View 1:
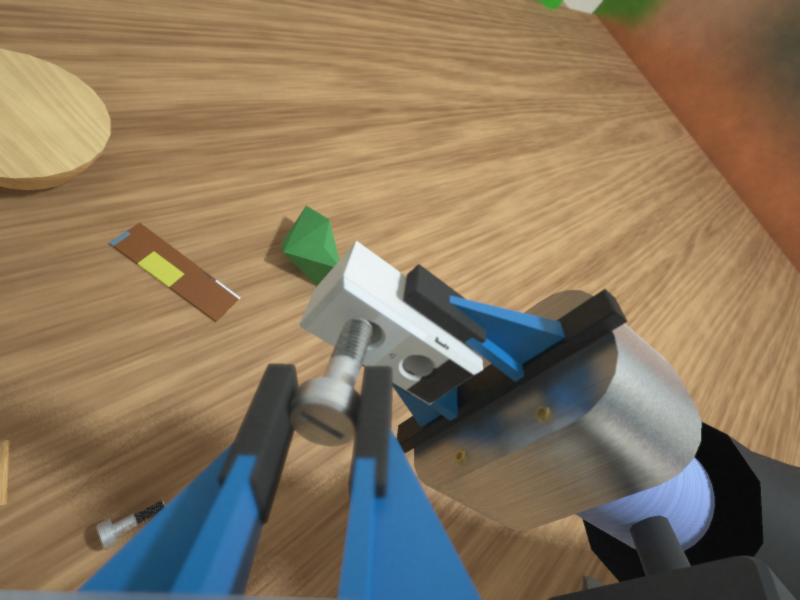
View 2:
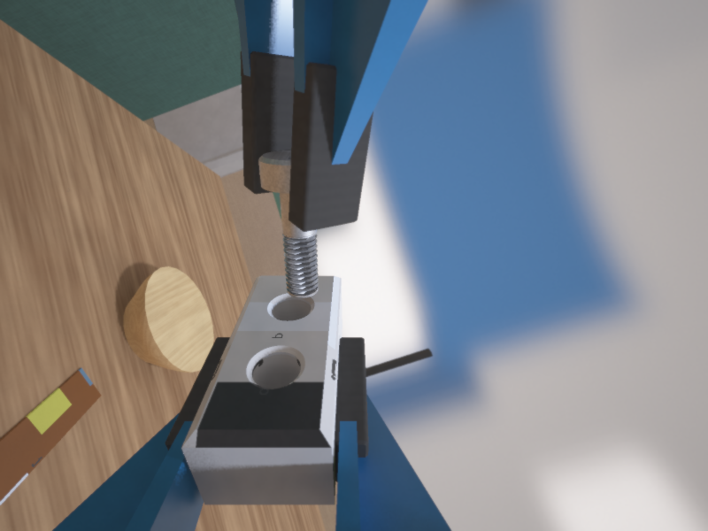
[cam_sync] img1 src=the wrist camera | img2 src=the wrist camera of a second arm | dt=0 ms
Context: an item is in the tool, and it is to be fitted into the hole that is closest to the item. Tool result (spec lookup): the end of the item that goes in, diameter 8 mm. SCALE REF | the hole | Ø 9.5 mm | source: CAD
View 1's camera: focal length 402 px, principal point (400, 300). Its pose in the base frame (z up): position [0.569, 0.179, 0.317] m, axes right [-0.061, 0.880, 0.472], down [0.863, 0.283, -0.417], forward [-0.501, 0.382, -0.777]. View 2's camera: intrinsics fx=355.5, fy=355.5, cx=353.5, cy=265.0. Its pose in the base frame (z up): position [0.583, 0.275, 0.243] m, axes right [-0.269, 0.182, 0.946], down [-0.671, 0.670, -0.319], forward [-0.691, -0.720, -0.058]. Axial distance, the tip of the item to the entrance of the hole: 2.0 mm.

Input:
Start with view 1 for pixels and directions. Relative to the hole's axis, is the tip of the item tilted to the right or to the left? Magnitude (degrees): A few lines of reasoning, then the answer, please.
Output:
Tip at (358, 328)
30 mm back along its center line: (325, 415)
If it were straight, that would be at (333, 422)
The difference has a component of 9.2 px to the left
At about 4.73 px/mm, that's 9.2 / 4.73 = 1.9 mm
Its tail end leans asin(1.9 / 30) = 4° that way, so its tip points to the right
Answer: 4° right

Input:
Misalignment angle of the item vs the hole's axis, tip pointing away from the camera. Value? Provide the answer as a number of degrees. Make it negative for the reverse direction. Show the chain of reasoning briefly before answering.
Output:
Tip at (358, 328)
30 mm back along its center line: (325, 415)
If it were straight, that would be at (333, 422)
The difference has a component of 4.1 px nearer to the camera
At about 2.73 px/mm, that's 4.1 / 2.73 = 1.5 mm
Its tail end leans asin(1.5 / 30) = 3° that way, so its tip points further from the camera
Answer: 3

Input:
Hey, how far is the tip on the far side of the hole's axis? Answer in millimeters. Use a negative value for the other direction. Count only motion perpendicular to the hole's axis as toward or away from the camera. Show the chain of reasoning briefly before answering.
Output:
View 1: tip at (358, 328), hole at (365, 335)
View 2: tip at (302, 290), hole at (291, 306)
Let g be the gap along the axis, d the offset away from view 1's camera, and s the offset to the right in view 1
s ≈ -2.3 mm
In view 1 it looks -1.4 mm out along the axis: 0.7 g + 0.71 d + 0.01 s = -1.4
In view 2 it looks 3.2 mm across the axis (right is positive): -0.98 d + 0.22 s = 3.2
Solving: g = 1.9 mm, d = -3.8 mm
Answer: -3.8
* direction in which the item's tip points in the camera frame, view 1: [0.15, -0.56, 0.82]
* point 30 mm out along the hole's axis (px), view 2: (277, 184)
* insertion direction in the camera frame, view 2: [0.00, 0.86, 0.51]
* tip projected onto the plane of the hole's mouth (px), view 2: (303, 296)
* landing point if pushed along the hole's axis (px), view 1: (359, 323)

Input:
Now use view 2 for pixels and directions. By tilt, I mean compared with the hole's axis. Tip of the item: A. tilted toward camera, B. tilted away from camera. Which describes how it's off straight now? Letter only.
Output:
A

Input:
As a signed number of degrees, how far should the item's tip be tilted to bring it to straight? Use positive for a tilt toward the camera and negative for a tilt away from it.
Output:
-4°
